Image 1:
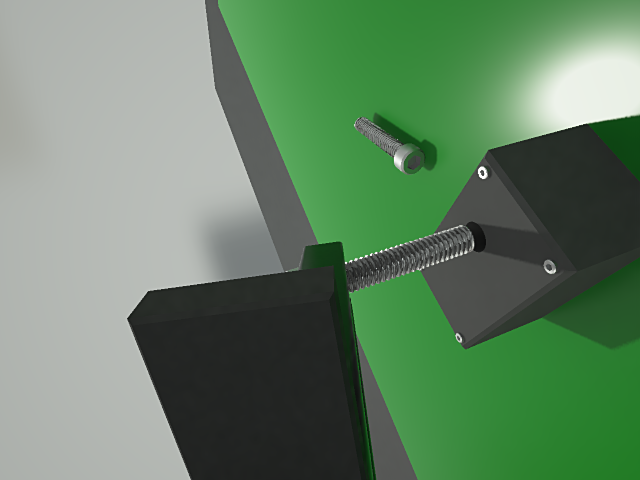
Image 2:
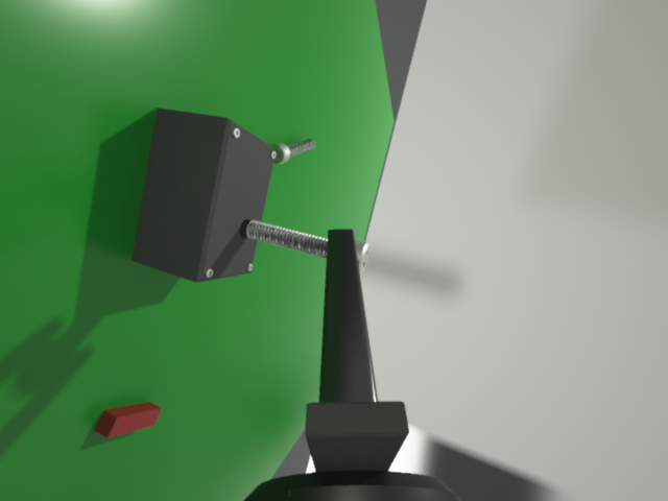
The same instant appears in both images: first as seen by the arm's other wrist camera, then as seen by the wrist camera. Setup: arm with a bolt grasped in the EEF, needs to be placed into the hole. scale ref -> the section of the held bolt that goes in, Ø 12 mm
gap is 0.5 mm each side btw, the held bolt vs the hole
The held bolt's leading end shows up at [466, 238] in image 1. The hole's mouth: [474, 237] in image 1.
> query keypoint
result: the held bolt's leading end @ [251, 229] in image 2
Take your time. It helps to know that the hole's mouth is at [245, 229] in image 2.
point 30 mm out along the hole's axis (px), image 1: [411, 258]
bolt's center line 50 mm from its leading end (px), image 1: [355, 275]
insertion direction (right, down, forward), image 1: [0.92, -0.28, 0.27]
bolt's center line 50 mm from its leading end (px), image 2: [323, 247]
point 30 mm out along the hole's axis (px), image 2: [287, 240]
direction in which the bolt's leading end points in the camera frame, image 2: [-0.93, -0.24, 0.27]
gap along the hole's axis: 3 mm
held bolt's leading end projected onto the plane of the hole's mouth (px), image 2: [246, 227]
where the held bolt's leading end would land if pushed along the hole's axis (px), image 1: [472, 236]
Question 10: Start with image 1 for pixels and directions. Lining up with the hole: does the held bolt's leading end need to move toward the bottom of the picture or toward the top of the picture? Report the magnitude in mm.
down, 1 mm
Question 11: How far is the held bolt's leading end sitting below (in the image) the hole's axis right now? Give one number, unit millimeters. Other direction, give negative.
-1
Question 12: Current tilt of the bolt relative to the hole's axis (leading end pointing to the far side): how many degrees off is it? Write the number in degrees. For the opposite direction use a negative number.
0
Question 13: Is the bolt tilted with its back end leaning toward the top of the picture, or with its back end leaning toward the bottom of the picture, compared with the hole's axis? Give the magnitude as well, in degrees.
0°
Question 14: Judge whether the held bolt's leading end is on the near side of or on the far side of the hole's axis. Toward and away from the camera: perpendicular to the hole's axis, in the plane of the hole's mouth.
far side
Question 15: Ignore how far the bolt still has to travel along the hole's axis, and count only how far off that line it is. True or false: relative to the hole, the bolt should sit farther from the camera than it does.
False
